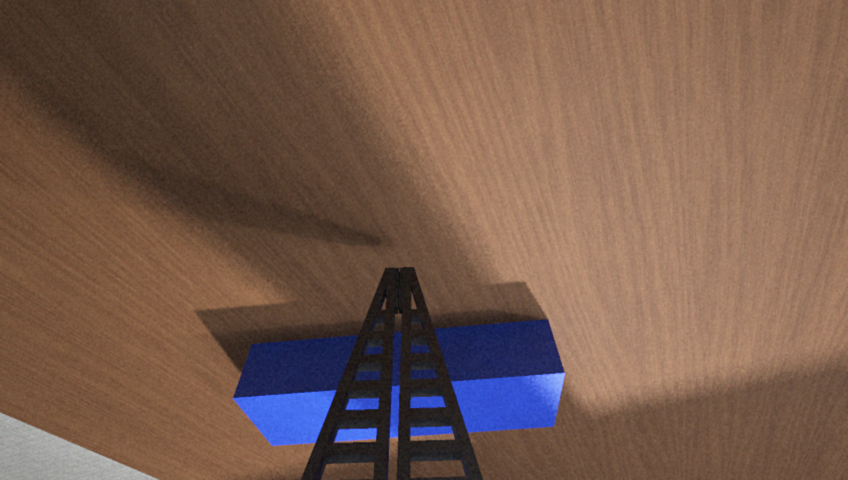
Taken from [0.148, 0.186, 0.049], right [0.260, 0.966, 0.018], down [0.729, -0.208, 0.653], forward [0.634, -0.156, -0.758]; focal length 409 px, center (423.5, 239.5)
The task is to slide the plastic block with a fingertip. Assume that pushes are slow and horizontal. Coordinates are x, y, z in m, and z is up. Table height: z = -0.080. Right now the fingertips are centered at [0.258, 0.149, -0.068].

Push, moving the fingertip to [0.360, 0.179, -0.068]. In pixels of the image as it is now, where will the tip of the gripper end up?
[507, 386]

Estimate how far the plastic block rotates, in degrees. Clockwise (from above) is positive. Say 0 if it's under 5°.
27
